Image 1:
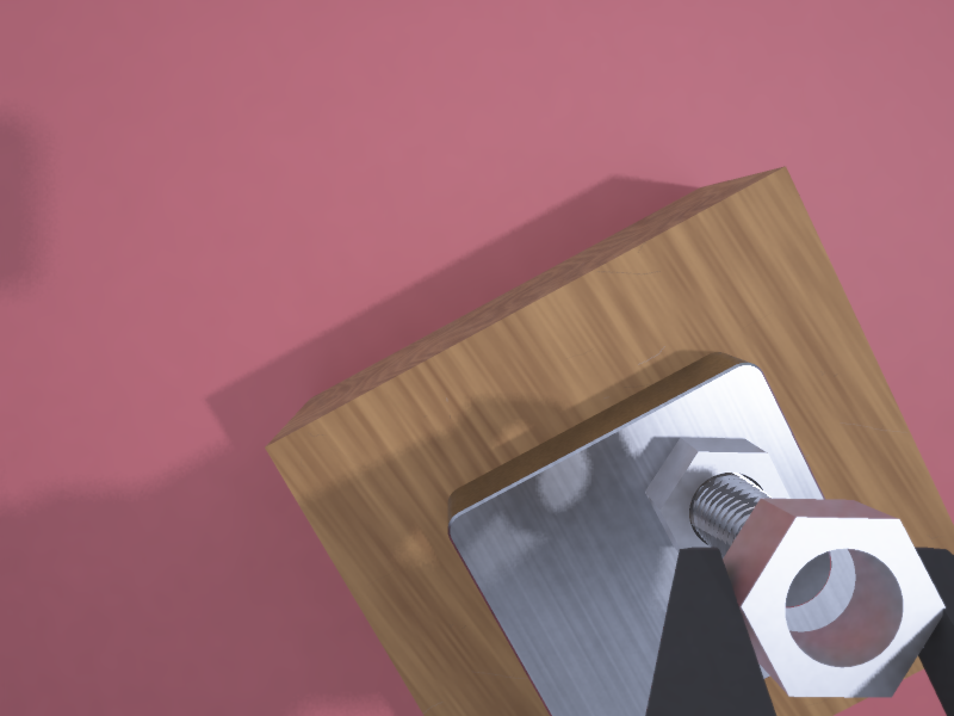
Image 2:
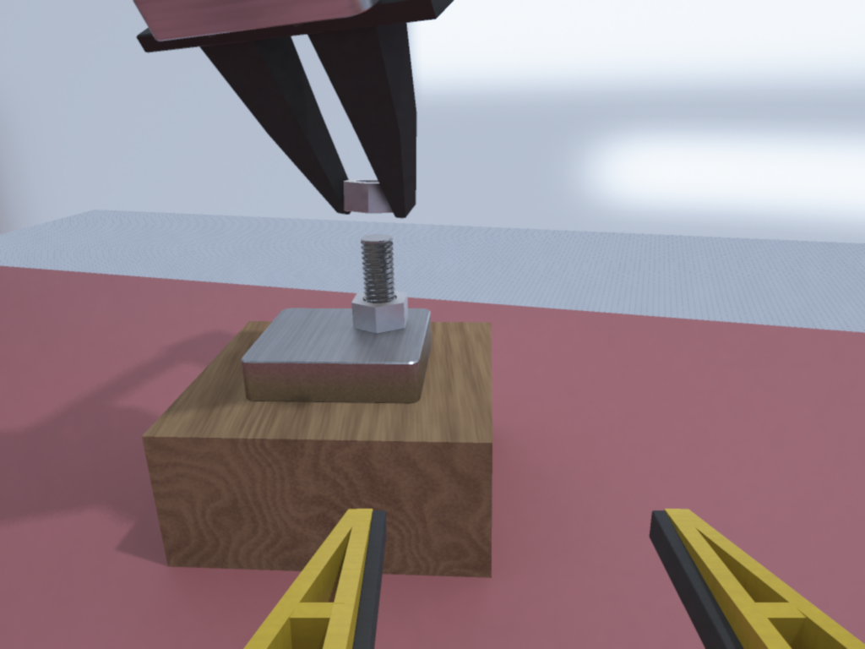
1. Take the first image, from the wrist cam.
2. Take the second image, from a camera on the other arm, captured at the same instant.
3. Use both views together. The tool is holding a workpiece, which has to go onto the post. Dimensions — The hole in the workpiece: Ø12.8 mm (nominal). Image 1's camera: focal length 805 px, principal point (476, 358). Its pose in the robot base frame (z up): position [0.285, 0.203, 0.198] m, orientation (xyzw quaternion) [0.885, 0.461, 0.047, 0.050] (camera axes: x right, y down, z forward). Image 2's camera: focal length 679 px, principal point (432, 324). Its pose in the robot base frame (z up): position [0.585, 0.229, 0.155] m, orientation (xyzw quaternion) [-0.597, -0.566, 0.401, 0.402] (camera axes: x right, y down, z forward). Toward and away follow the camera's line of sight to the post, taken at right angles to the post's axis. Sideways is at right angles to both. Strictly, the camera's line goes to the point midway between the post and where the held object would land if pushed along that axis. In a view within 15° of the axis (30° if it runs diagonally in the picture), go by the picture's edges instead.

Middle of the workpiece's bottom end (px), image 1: (802, 578)
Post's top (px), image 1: (789, 567)
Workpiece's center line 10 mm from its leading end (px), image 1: (843, 607)
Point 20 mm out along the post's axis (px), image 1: (868, 640)
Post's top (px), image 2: (376, 237)
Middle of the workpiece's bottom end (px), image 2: (373, 210)
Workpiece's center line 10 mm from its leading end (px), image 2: (373, 181)
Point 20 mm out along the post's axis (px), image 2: (373, 181)
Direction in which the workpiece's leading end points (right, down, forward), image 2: [-0.03, 0.96, 0.27]
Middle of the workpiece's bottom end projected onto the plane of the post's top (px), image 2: (375, 235)
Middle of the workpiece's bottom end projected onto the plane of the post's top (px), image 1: (771, 549)
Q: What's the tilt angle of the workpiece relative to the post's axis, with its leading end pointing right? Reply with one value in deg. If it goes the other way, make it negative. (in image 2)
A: -3
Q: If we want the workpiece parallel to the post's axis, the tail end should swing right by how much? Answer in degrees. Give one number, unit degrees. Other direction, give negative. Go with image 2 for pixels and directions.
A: -3
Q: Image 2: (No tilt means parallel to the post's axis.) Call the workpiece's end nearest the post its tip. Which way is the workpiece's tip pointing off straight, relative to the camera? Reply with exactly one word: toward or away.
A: toward
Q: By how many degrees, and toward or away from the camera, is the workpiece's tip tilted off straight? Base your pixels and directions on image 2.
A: 5 degrees, toward the camera.
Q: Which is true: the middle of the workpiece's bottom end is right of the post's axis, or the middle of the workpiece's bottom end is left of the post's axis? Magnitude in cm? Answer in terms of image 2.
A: 0.05 cm left
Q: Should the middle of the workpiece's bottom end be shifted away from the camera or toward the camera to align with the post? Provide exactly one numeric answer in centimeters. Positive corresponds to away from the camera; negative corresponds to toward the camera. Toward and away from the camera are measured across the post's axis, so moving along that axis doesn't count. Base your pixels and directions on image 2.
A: -0.35
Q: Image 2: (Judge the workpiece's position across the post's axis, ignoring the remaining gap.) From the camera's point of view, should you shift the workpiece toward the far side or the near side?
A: The near side
